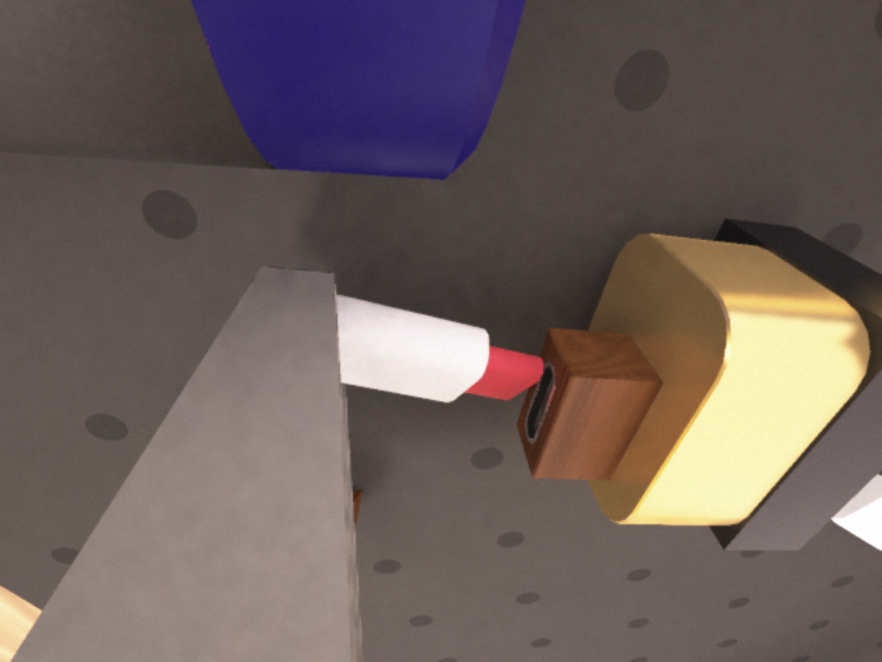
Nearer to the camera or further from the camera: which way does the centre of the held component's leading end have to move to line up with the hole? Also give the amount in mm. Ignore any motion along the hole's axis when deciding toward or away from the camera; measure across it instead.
nearer, 3 mm
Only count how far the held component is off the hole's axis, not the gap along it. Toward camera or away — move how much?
3 mm toward the camera.
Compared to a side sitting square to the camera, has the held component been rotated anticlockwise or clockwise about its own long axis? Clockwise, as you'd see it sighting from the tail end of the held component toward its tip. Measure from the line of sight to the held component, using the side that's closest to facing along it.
anticlockwise
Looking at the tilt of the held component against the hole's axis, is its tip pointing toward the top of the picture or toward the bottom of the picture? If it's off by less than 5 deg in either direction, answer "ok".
down
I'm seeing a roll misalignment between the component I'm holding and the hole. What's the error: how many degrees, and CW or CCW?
30° CW
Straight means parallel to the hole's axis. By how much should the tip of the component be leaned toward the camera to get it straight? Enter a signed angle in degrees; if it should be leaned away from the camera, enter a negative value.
7°
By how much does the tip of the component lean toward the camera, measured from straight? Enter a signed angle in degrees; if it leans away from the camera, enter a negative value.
-7°
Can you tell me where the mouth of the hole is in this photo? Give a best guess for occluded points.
[539, 404]
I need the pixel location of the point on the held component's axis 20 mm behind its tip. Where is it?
[421, 358]
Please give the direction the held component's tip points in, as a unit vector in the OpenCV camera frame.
[0.94, 0.21, 0.25]
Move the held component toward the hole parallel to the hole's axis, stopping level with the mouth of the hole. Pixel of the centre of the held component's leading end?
[535, 380]
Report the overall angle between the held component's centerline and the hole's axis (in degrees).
10 deg
